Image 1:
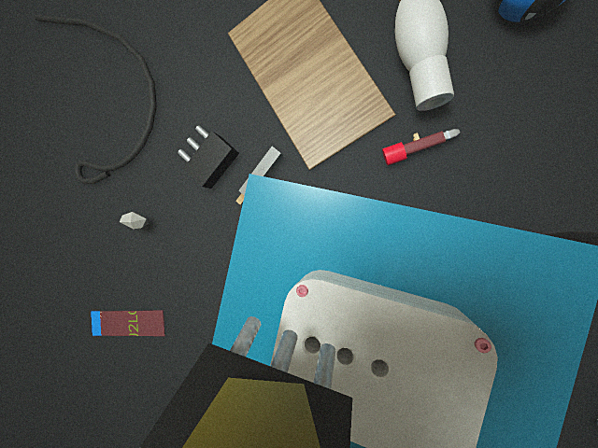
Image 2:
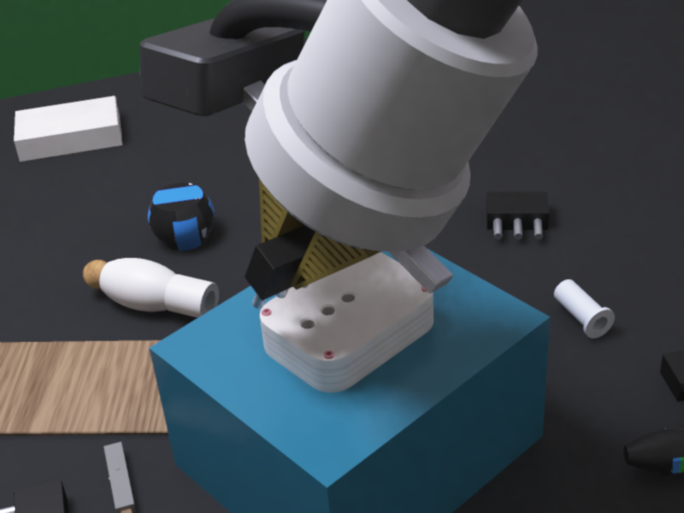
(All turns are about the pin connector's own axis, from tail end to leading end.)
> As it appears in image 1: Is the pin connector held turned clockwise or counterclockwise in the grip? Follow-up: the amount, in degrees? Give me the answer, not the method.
clockwise, 7 deg

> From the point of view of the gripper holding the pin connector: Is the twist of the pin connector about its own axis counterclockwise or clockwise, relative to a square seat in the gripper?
clockwise

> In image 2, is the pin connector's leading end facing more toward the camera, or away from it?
away

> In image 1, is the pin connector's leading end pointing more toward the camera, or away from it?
away
